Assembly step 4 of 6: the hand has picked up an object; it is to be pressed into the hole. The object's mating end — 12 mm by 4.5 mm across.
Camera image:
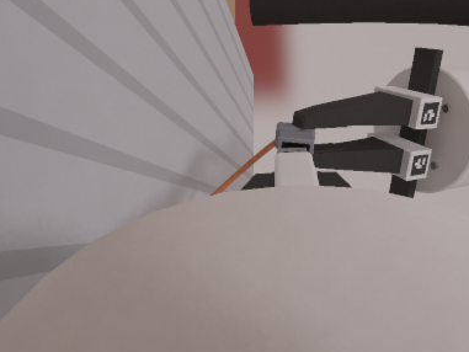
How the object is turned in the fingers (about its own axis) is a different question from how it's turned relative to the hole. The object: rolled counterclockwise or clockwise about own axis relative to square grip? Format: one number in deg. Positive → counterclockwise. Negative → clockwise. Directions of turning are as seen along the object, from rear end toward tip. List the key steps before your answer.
Across its tip, its midline runs from [278, 153] to [306, 152]
Square in the fingers, that would run from [278, 153] to [306, 152]
So it's rolled about 0°
Final answer: 0

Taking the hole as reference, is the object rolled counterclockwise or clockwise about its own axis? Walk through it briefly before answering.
Across its tip, its midline runs from [278, 153] to [306, 152]
Matched to the hole, that would run from [278, 151] to [306, 153]
So it's rolled about 7° counterclockwise
Final answer: Counterclockwise

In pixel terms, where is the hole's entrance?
[295, 148]

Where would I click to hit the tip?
[292, 152]

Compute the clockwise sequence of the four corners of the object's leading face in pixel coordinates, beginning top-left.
[278, 148], [306, 147], [306, 157], [278, 158]

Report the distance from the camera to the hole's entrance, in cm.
16.0 cm

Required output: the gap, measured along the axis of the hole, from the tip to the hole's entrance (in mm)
5.3

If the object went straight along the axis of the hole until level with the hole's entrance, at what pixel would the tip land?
[292, 148]
